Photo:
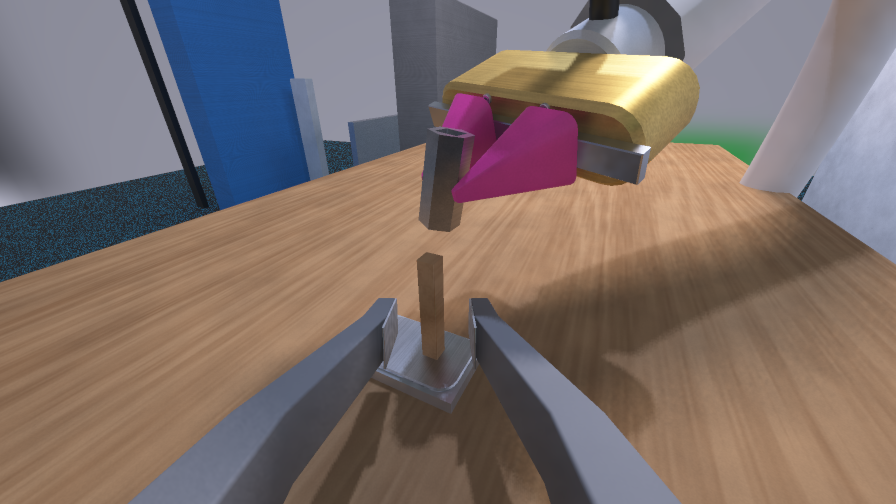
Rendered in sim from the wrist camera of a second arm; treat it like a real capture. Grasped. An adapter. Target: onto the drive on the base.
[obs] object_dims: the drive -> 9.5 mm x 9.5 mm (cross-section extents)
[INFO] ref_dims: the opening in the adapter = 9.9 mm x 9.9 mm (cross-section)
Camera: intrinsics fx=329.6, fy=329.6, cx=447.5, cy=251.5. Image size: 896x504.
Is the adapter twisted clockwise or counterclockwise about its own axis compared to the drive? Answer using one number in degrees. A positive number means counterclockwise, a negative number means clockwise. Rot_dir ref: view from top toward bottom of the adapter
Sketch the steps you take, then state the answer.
Across its bottom, its midline runs from [424, 217] to [454, 228]
Matched to the drive, that would run from [423, 217] to [455, 228]
So it's rolled about 2° clockwise
=> -2
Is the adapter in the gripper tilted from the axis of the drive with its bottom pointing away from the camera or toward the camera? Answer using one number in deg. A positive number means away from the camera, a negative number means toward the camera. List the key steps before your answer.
Bottom at [439, 223]
30 mm back along its center line: [447, 159]
If it were straight, that would be at [437, 157]
The difference has a component of 0.9 px toward the camera
At about 0.49 px/mm, that's 0.9 / 0.49 = 1.8 mm
Its top leans asin(1.8 / 30) = 3° that way, so its bottom points away from the camera
=> 3
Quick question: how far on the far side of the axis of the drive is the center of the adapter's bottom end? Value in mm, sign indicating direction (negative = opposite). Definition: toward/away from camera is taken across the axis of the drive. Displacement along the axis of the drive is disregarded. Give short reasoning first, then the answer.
Bottom at [439, 223], drive at [429, 258]
Gap along the axis ≈ 15.6 mm
Pushed straight on, it lands at [439, 252]
Its miss has a component of 5.2 px away from the camera
Scale that way ≈ 0.97 px/mm
Offset = 5.2 / 0.97 = 5.4 mm
=> 5.4
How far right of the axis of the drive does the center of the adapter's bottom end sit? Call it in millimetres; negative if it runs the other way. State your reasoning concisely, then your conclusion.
Bottom at [439, 223], drive at [429, 258]
Gap along the axis ≈ 15.6 mm
Pushed straight on, it lands at [439, 252]
Its miss has a component of 10.2 px right
Scale that way ≈ 2.07 px/mm
Offset = 10.2 / 2.07 = 4.9 mm
=> 4.9
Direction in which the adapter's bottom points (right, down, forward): [-0.13, 0.85, 0.50]
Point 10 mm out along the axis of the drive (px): [429, 239]
